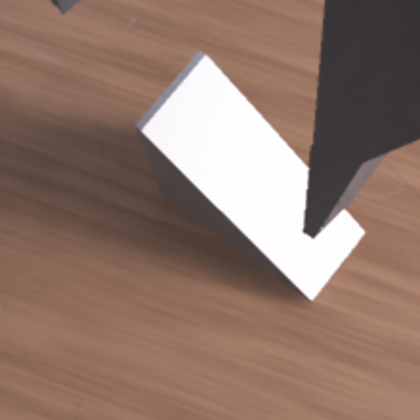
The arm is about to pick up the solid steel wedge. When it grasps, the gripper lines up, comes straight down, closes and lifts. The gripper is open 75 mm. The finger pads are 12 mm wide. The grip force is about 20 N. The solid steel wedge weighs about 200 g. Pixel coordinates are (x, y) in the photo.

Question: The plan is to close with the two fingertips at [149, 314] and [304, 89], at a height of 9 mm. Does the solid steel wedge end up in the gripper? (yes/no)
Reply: yes
